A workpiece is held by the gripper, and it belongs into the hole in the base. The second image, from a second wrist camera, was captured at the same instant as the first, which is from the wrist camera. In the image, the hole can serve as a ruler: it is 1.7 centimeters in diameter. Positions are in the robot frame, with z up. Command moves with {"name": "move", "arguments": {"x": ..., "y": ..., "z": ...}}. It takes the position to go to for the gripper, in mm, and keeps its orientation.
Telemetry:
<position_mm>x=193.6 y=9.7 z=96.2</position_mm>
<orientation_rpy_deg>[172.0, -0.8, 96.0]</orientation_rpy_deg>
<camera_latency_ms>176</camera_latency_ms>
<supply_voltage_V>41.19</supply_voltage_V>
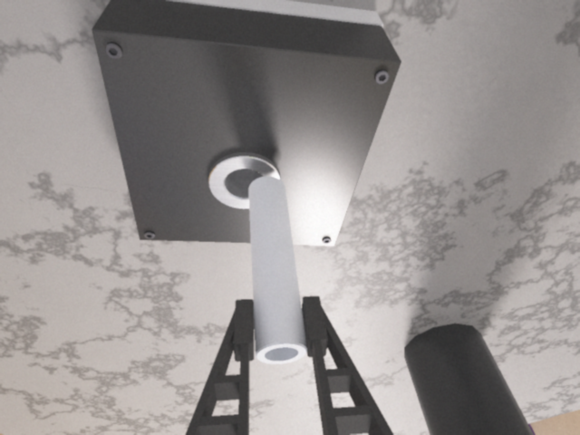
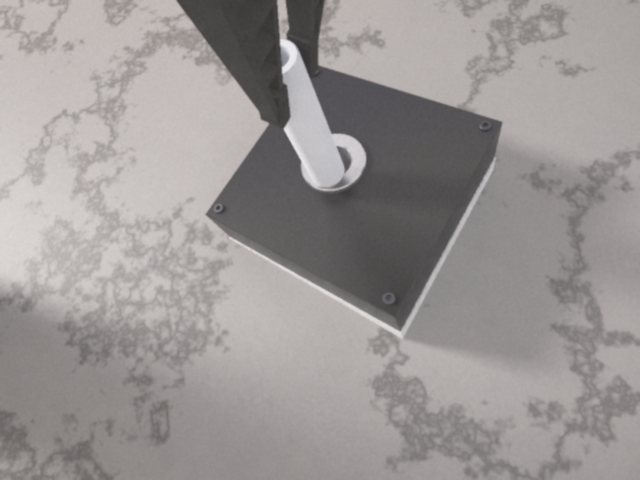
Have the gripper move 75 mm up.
{"name": "move", "arguments": {"x": 193.6, "y": 9.7, "z": 171.2}}
